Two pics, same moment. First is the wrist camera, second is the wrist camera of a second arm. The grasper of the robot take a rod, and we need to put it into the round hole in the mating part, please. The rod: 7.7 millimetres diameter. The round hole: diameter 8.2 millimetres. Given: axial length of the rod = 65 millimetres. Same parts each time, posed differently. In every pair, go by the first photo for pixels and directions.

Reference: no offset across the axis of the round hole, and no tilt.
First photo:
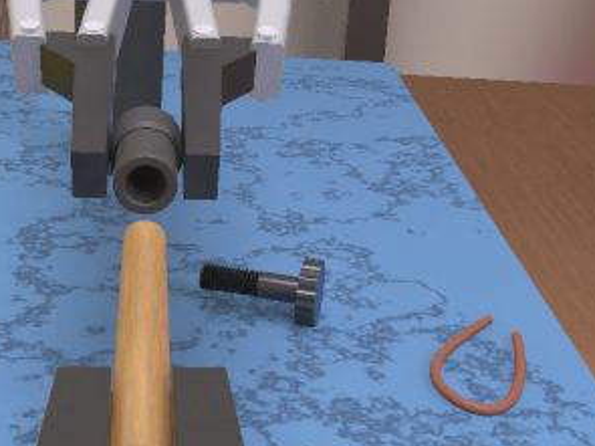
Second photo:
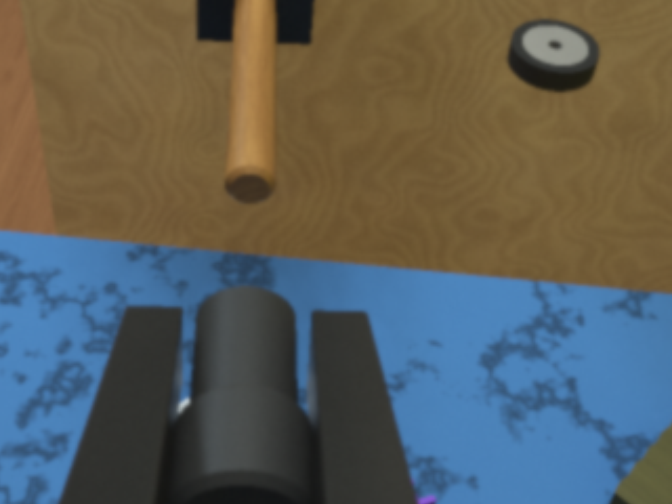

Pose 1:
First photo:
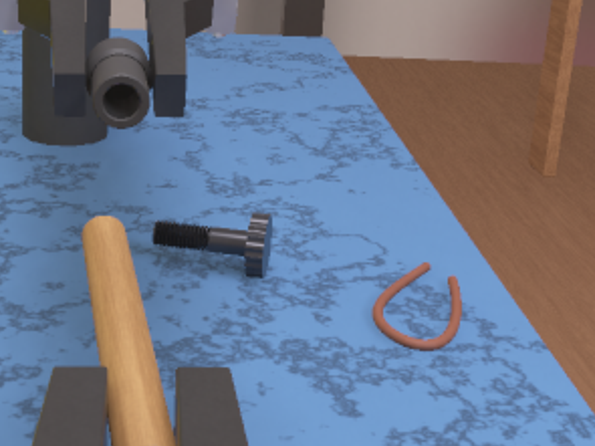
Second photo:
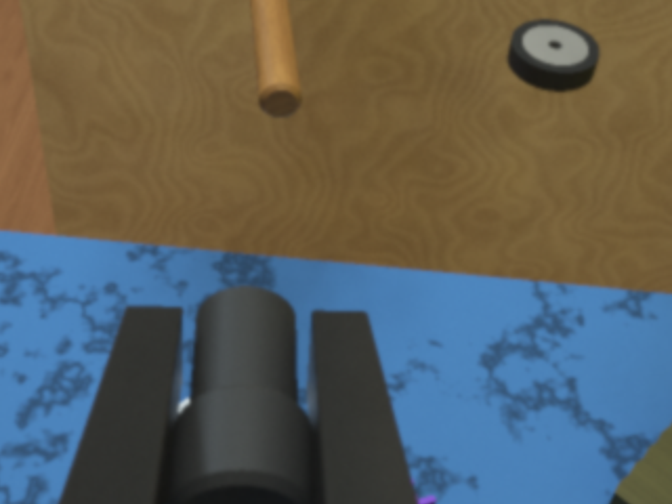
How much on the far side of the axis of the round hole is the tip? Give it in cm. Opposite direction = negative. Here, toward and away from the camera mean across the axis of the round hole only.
0.60

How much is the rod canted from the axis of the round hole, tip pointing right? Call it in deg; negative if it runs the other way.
-4

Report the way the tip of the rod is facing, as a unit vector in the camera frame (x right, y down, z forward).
[-0.18, -0.36, 0.91]

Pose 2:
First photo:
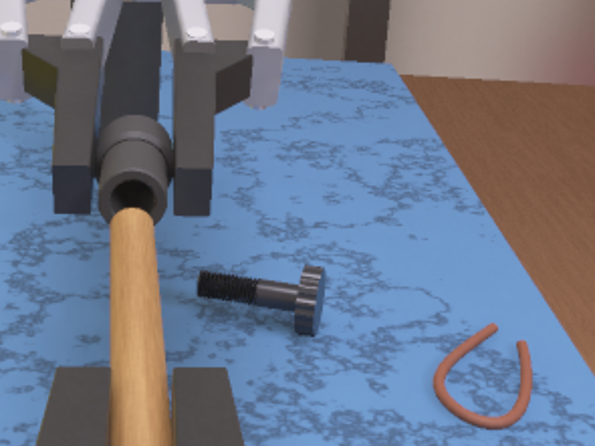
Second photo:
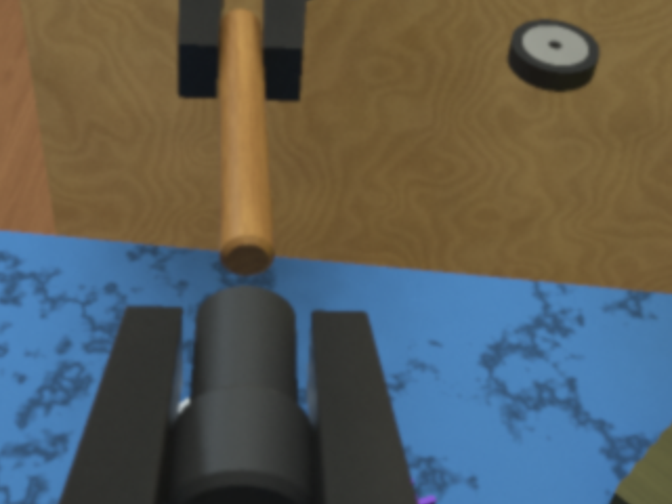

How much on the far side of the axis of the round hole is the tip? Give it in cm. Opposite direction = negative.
0.01

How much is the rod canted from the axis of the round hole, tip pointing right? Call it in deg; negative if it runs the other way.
-2

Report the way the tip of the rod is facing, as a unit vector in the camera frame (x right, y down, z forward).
[-0.09, -0.39, 0.92]

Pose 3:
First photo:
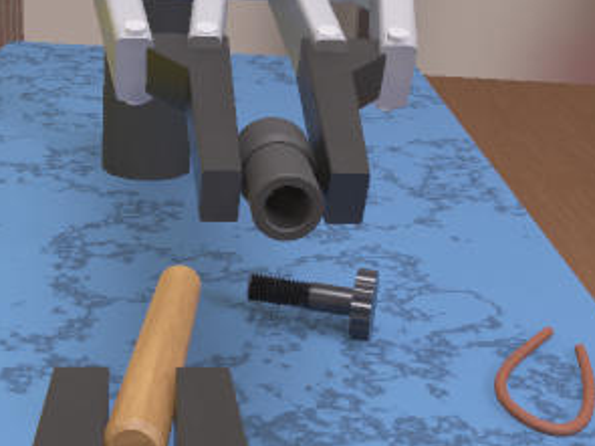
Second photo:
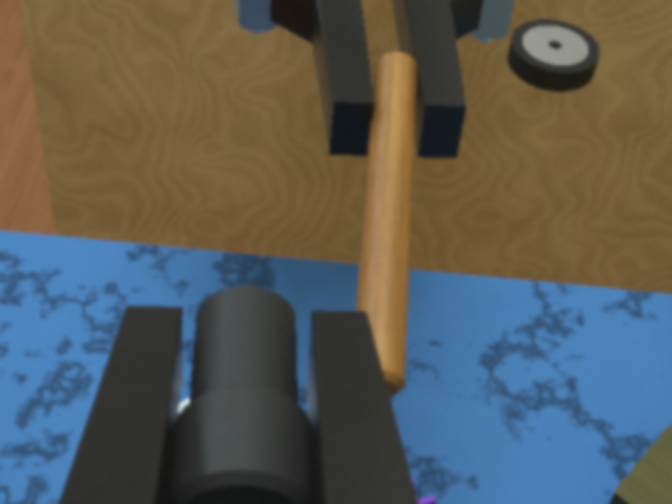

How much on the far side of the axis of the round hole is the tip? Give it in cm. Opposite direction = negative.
1.06

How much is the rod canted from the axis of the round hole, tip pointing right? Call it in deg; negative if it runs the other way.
4

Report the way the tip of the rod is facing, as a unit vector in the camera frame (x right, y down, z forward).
[0.05, -0.17, 0.98]
